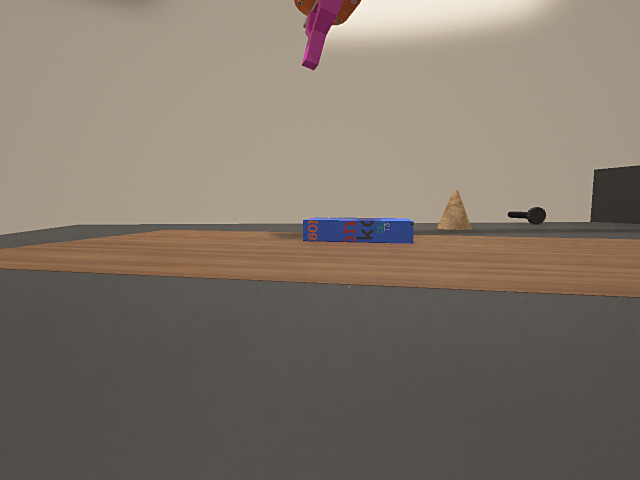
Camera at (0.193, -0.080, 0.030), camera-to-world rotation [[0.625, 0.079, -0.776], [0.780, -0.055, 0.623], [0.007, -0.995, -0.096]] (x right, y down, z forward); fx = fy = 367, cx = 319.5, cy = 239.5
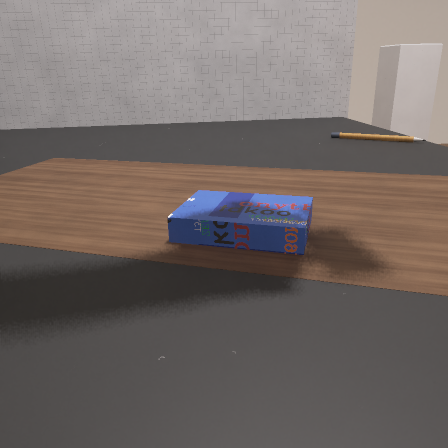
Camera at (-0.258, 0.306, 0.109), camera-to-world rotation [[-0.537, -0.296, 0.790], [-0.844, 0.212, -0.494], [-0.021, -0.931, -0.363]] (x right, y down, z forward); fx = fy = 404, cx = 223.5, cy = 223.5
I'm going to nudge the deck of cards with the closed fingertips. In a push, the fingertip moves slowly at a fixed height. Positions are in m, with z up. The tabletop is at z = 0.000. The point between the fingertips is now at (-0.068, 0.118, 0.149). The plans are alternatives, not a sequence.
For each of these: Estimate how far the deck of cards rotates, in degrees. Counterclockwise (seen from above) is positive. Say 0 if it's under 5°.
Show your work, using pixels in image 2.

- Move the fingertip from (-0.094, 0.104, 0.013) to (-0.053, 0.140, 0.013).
Center of mass: (244, 218)
Path: (353, 220) to (270, 214)
The line of the push goes through the center of mass.
That leaves almost no lever to turn it.
Answer: 0

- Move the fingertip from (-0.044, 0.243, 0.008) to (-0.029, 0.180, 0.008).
Center of mass: (244, 218)
Path: (122, 253) to (202, 224)
Looking along the push, its line passes 0.016 m left of the center of mass.
Pushing on the left turns it clockwise.
Answer: -21
